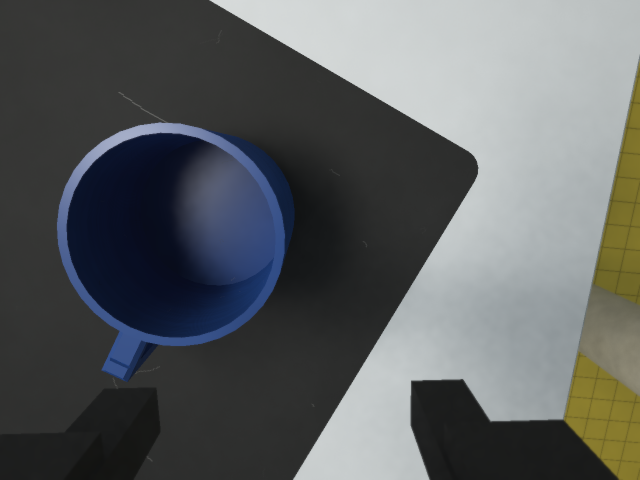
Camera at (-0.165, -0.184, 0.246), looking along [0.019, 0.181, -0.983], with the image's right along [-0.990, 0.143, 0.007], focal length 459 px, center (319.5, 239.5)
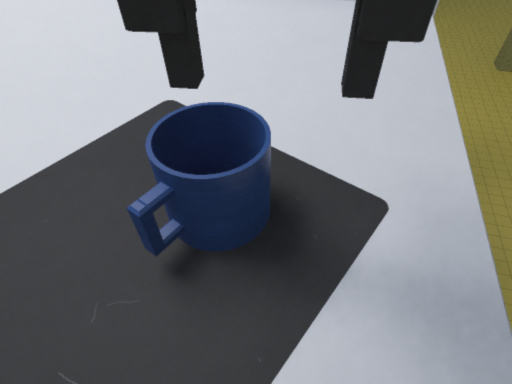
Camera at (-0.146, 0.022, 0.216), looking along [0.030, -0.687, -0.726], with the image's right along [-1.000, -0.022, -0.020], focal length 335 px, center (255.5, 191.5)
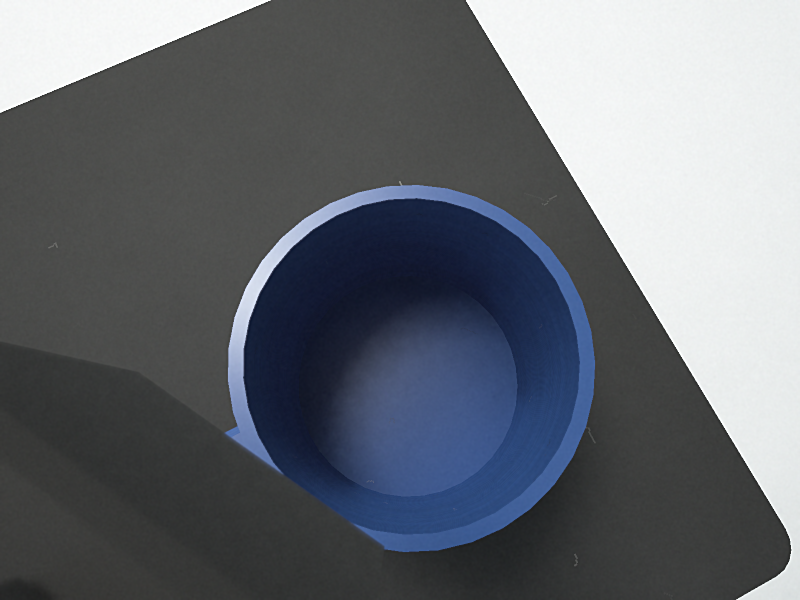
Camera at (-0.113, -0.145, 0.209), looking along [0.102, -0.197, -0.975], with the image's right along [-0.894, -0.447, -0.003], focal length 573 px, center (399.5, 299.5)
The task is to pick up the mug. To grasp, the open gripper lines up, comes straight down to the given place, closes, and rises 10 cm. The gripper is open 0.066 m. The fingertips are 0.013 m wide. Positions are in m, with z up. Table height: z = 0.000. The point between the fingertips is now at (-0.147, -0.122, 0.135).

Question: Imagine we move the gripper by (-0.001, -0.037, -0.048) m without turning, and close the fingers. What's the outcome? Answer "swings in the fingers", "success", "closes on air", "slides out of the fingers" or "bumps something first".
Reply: closes on air

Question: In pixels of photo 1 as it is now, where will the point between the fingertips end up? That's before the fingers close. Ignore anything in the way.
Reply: (280, 235)

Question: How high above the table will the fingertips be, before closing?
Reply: 0.087 m
